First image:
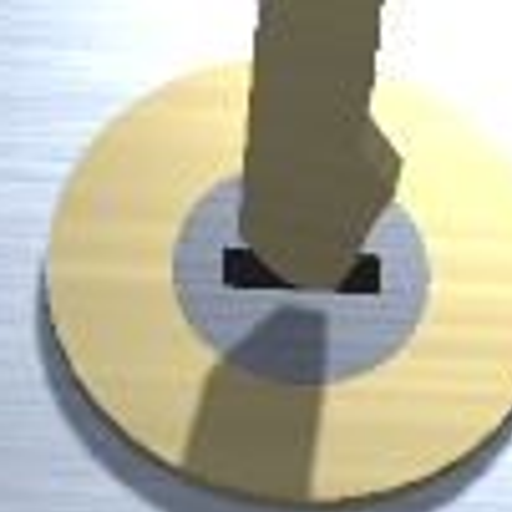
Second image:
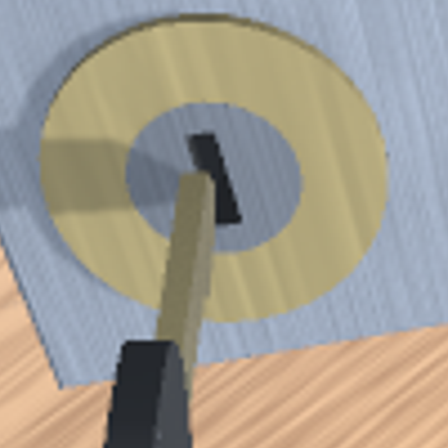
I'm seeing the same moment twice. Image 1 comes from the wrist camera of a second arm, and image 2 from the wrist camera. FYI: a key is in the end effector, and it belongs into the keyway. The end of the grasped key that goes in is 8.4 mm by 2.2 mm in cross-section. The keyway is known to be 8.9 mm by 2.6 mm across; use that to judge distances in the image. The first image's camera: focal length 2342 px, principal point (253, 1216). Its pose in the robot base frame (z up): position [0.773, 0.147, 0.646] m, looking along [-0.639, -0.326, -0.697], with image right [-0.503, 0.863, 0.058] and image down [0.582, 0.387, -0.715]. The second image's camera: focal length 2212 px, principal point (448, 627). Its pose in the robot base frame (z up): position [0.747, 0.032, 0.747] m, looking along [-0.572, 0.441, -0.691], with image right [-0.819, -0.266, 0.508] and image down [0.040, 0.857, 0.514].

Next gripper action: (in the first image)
Roll the key 12 degrees anticlockwise, as seen from its rear end. Move the key 0.6 mm to the left and 1.0 mm away from the viewer. Then slide it straight in.
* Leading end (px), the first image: (312, 272)
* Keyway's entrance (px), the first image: (301, 271)
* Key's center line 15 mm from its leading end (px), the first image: (339, 76)
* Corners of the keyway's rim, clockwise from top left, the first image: (222, 247), (380, 255), (380, 295), (221, 287)
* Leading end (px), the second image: (201, 197)
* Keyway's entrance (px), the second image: (214, 179)
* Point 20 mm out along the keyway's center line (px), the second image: (193, 323)
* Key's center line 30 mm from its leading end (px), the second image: (168, 426)
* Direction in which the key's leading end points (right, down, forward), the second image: [0.00, -0.69, 0.72]
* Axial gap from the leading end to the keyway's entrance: 1.4 mm
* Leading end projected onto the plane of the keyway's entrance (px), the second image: (203, 187)
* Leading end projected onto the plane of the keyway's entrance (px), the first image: (310, 288)

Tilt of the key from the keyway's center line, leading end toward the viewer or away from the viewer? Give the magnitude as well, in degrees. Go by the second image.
0 degrees
